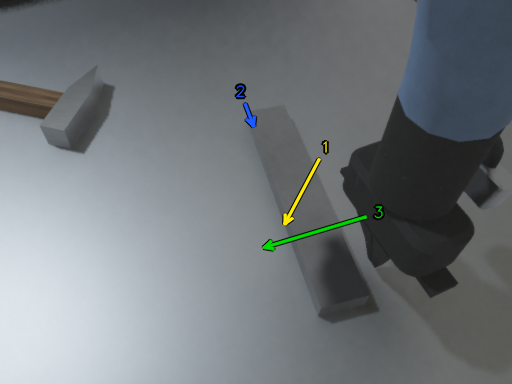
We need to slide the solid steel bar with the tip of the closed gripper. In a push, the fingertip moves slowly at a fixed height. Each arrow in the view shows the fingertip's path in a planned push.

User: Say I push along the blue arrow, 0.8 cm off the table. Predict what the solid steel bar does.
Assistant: It slides along with almost no turn.

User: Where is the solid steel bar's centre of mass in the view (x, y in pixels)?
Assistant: (298, 195)
